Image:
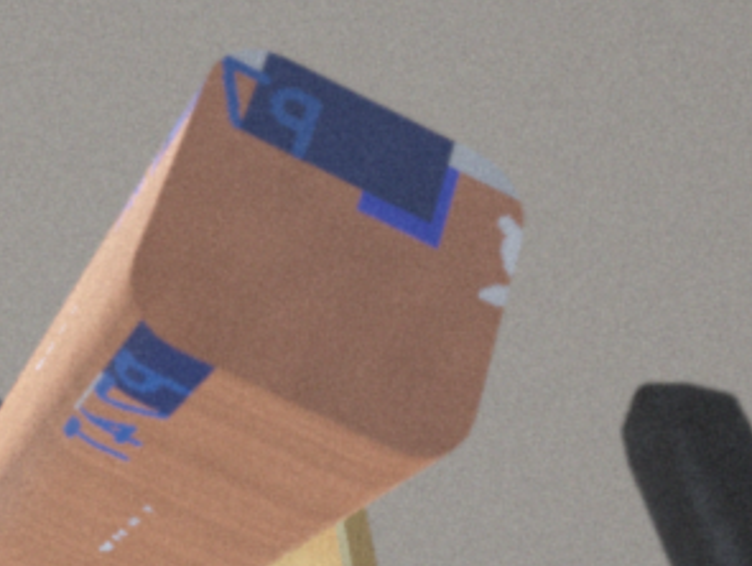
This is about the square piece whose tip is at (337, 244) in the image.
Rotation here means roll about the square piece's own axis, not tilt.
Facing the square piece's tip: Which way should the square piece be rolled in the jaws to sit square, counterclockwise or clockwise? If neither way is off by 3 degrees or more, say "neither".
Counterclockwise
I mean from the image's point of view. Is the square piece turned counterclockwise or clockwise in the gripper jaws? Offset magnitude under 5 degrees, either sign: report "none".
Clockwise
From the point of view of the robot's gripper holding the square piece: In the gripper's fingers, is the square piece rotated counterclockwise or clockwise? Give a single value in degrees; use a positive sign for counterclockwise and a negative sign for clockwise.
27.7
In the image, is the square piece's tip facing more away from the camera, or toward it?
Toward
